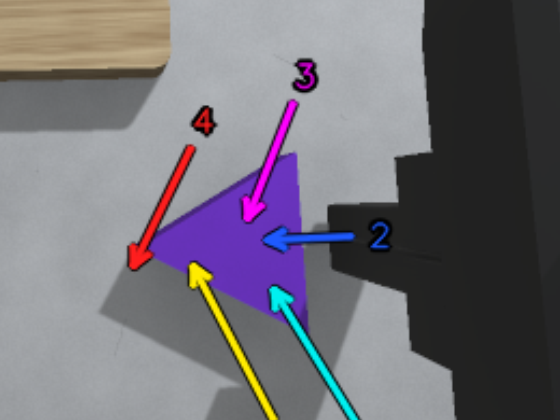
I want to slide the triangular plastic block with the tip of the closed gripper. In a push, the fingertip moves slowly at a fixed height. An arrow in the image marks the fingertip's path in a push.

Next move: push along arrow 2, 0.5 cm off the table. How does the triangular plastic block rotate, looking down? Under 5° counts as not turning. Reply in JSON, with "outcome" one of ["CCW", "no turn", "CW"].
{"outcome": "no turn"}
